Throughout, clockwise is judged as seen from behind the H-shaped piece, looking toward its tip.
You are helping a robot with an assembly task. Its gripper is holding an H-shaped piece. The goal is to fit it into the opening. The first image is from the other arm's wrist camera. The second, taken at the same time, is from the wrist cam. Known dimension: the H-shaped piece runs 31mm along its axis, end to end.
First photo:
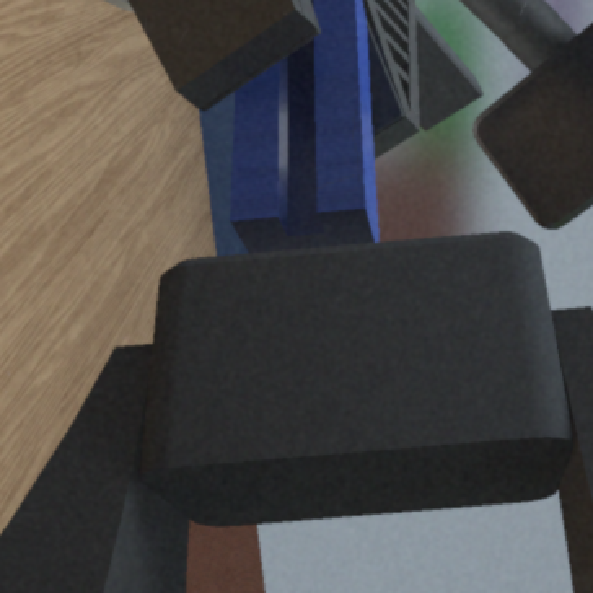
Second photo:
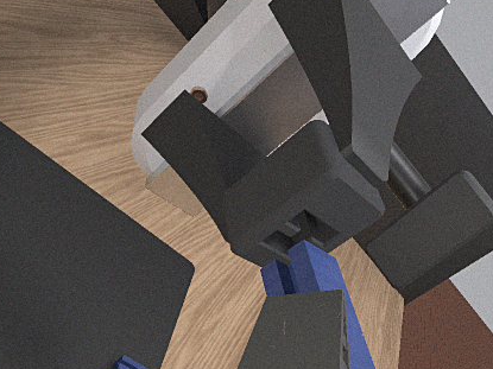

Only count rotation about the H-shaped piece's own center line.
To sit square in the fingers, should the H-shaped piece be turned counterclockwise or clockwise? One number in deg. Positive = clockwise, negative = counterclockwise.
25

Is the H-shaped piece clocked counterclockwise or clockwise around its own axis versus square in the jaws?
counterclockwise
